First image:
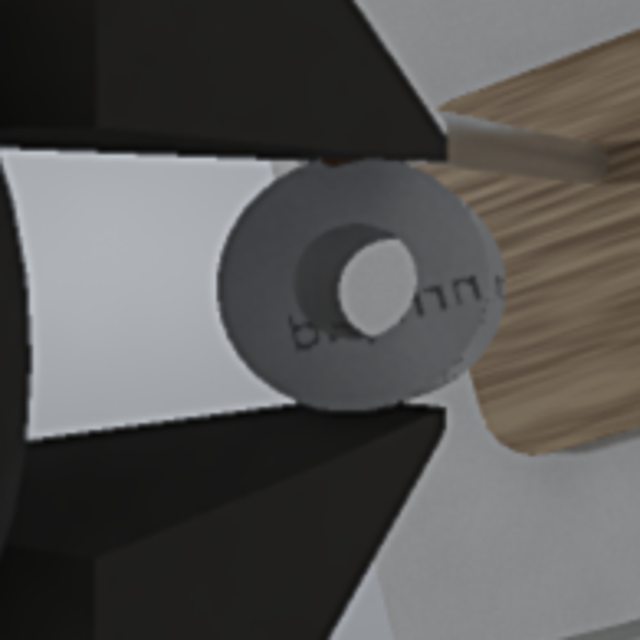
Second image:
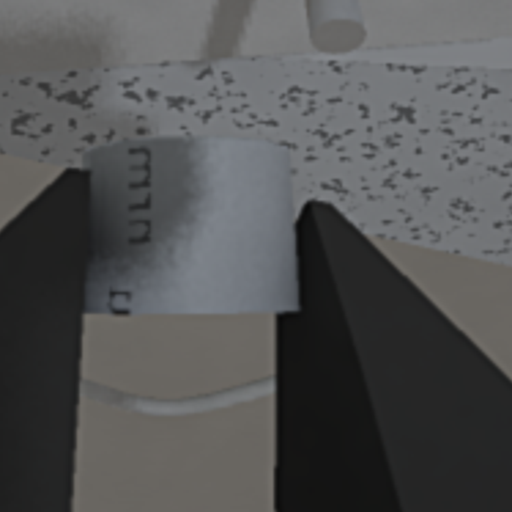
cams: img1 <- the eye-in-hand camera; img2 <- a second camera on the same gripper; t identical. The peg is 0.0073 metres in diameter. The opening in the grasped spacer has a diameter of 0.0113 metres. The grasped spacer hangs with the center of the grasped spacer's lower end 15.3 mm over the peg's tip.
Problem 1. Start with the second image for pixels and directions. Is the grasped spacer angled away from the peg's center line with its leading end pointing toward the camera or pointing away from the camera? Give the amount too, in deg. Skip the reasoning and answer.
24° toward
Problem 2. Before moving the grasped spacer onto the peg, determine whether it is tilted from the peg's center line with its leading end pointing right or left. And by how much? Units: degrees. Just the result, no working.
2° right
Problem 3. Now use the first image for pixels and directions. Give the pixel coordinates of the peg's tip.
[421, 135]
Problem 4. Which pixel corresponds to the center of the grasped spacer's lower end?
[392, 289]
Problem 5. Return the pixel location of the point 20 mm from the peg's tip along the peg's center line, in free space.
[315, 118]
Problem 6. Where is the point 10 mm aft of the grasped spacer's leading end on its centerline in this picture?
[372, 285]
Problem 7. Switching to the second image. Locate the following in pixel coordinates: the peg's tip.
[338, 36]
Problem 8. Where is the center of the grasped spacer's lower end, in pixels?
[186, 152]
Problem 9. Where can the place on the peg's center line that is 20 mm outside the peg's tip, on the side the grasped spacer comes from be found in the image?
[360, 173]
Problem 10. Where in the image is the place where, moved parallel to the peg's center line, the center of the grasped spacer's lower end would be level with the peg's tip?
[185, 51]
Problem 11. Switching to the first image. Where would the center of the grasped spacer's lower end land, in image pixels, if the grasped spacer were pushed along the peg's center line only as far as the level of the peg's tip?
[466, 284]
